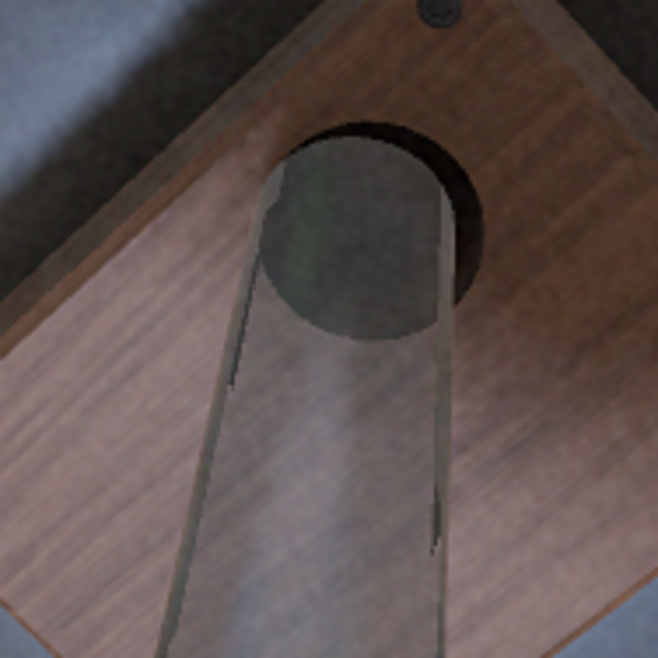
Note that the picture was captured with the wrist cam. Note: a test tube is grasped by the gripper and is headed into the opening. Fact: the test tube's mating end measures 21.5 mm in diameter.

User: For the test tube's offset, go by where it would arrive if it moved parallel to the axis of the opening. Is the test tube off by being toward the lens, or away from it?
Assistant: Toward the lens, 1.7 mm.

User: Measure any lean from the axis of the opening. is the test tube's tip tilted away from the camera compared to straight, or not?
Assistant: no

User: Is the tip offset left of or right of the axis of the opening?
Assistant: Left

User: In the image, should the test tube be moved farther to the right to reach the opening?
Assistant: Yes

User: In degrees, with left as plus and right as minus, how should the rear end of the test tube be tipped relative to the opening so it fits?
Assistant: +3°

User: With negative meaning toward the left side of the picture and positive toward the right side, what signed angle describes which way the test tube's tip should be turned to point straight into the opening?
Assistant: +3°
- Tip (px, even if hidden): (354, 224)
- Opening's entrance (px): (370, 233)
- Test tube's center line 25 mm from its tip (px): (339, 345)
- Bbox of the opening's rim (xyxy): [257, 121, 484, 341]
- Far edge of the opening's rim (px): (346, 338)
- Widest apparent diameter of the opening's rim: 229 px
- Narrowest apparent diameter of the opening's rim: 218 px
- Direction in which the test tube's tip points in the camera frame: [0.10, -0.45, 0.89]
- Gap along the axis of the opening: 4.0 mm
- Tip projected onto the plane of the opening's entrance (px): (356, 214)
